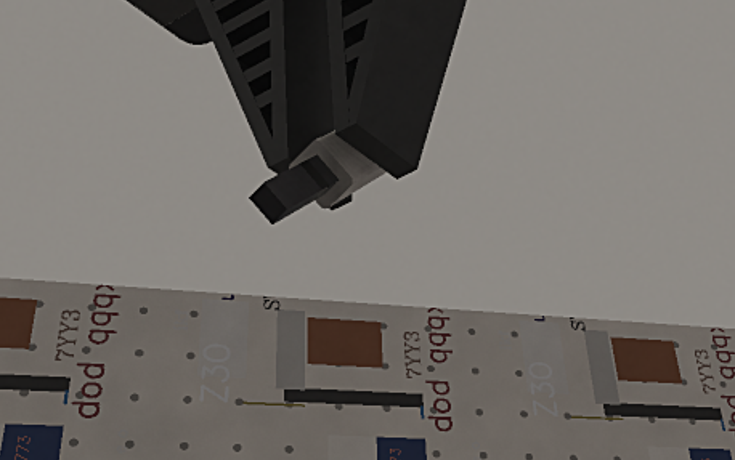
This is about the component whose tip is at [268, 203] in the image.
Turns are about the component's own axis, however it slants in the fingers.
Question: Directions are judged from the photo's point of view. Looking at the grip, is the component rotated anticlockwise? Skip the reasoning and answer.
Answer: Yes

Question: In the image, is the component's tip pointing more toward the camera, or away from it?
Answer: Toward

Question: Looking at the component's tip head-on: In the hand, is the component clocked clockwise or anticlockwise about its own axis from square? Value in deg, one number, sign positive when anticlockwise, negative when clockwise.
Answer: 16
